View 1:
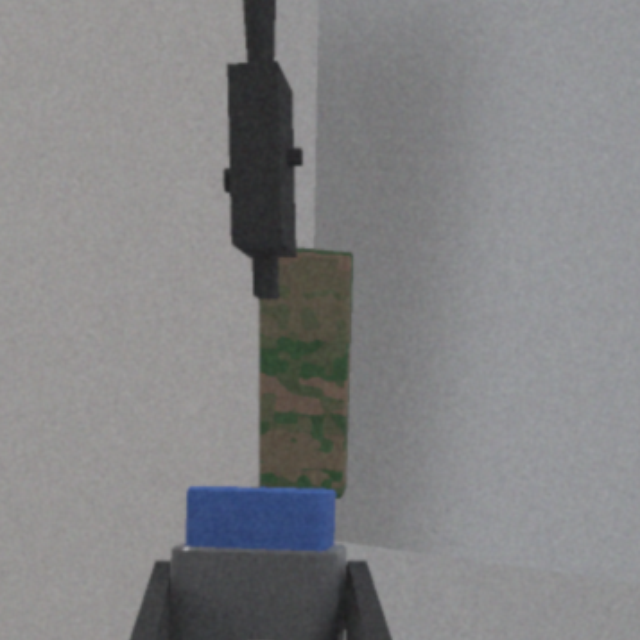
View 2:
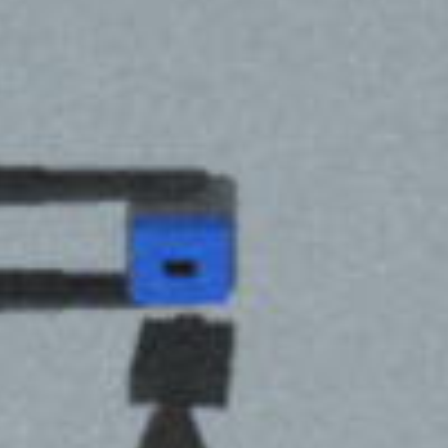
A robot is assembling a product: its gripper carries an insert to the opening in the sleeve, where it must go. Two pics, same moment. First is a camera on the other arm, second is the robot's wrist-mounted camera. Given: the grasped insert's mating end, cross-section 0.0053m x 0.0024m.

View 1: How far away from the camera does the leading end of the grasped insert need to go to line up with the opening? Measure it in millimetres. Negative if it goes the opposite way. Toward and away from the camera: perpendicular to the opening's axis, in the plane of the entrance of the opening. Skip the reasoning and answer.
-3.1
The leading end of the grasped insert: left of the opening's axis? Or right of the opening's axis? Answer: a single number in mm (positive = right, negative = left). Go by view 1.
-0.5
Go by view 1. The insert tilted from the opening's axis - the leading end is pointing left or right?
right
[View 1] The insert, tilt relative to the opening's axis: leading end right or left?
right
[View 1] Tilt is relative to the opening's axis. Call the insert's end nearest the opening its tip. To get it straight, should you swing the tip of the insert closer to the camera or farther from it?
closer
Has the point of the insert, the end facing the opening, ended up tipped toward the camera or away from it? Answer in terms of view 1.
Away from it
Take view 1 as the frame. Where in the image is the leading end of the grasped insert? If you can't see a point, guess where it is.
x=266, y=297
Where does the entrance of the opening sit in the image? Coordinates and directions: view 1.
x=264, y=487
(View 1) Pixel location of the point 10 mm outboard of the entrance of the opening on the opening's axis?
x=267, y=400
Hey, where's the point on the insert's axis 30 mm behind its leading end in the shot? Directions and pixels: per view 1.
x=260, y=44
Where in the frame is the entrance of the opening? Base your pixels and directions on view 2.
x=179, y=268
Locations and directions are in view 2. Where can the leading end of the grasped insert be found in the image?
x=191, y=320
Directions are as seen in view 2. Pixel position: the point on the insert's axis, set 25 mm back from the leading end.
x=178, y=387
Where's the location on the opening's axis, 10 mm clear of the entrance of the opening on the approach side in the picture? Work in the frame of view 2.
x=177, y=292
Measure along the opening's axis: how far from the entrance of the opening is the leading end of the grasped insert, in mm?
22.3 mm
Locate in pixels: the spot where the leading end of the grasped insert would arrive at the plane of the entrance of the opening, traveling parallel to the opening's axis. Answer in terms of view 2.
x=195, y=264
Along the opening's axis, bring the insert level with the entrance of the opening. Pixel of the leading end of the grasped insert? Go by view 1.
x=260, y=487
